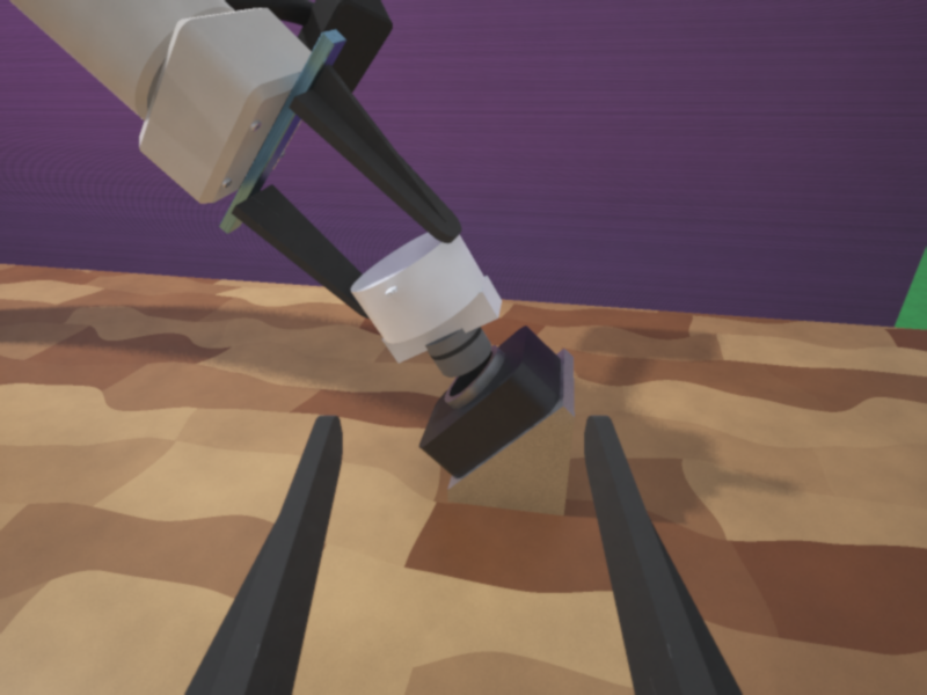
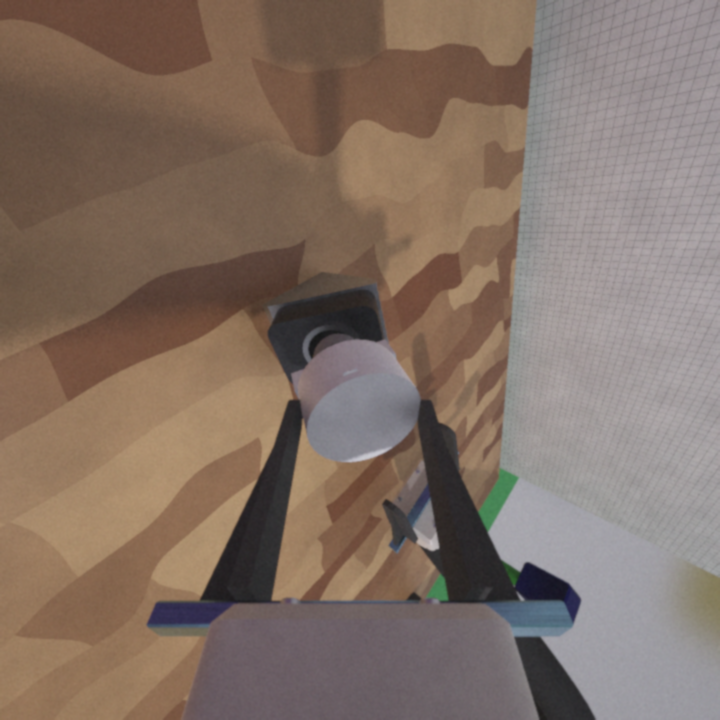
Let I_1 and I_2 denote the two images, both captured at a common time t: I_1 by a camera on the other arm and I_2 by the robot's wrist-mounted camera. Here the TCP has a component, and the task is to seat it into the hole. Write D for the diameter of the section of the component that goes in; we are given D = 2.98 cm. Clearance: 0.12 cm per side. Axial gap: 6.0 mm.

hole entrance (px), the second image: (332, 350)
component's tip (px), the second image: (336, 352)
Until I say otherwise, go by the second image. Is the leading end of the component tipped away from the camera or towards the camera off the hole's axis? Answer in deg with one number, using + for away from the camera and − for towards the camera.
3
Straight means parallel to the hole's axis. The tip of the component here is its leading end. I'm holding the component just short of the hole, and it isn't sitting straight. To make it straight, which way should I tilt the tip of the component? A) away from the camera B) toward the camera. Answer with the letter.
B
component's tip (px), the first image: (467, 360)
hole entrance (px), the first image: (470, 373)
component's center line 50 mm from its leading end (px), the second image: (358, 404)
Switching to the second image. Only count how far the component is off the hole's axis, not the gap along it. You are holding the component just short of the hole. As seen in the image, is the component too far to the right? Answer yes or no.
Yes
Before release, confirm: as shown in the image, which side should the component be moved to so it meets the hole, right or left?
Left
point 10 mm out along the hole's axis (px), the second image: (331, 359)
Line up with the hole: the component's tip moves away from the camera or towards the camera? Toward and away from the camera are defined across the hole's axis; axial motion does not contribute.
away
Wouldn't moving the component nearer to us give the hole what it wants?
No
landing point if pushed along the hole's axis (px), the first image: (475, 367)
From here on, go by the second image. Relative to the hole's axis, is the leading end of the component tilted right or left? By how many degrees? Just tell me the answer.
left, 17°
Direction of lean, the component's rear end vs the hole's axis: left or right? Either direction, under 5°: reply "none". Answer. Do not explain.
right
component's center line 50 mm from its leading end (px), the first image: (416, 279)
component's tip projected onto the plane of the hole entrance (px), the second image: (336, 347)
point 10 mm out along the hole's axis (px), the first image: (456, 360)
